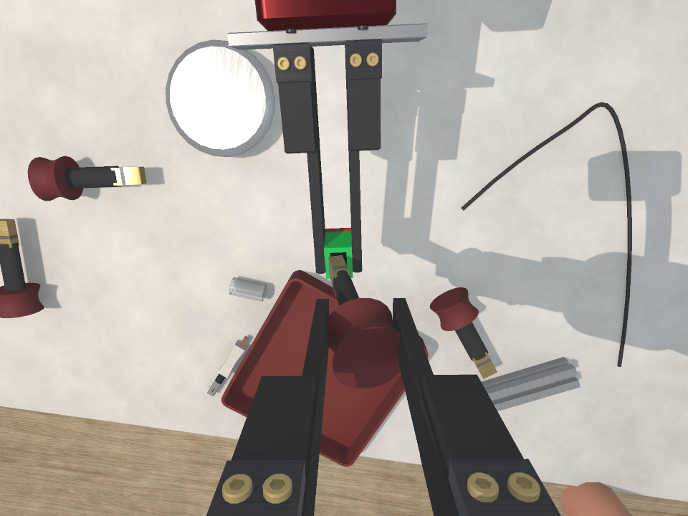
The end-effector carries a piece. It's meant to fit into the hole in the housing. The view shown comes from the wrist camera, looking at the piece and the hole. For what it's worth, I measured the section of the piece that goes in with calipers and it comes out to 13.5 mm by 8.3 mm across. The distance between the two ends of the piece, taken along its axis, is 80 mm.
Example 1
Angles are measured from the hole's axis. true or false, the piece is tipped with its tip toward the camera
false
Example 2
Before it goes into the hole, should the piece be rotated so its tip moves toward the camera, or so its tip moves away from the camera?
It should be rotated so its tip moves toward the camera.
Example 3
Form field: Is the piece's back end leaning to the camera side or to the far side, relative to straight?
The back end leans 2° to the camera side.
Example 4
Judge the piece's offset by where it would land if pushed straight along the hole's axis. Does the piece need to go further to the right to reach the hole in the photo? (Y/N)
Y
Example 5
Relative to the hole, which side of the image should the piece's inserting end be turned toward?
Right
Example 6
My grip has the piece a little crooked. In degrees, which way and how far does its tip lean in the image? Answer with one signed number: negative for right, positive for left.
12°
